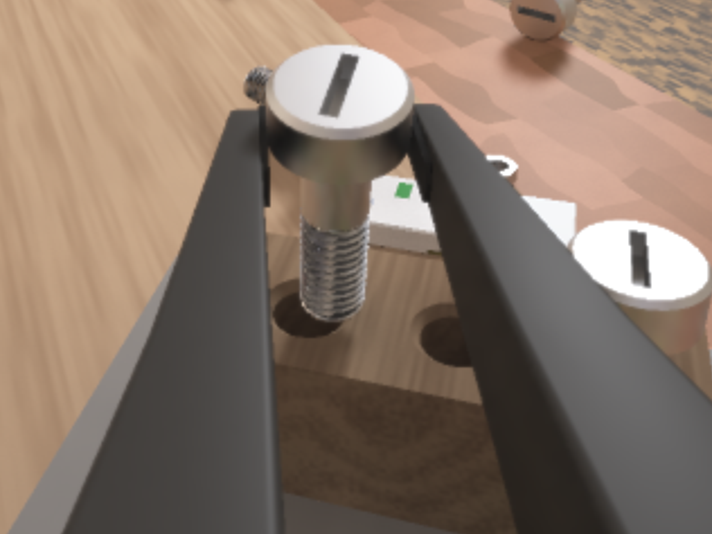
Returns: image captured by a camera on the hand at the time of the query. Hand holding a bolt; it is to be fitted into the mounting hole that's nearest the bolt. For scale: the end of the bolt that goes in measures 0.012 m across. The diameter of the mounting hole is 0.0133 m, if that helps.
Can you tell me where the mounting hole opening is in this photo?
(308, 306)
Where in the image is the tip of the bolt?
(331, 297)
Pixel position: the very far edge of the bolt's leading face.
(331, 273)
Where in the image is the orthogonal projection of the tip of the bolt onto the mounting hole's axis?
(308, 290)
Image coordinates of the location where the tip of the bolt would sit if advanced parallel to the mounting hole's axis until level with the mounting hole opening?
(331, 313)
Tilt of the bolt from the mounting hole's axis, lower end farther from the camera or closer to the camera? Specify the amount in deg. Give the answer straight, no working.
farther, 11°
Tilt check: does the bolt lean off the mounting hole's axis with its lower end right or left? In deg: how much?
left, 1°
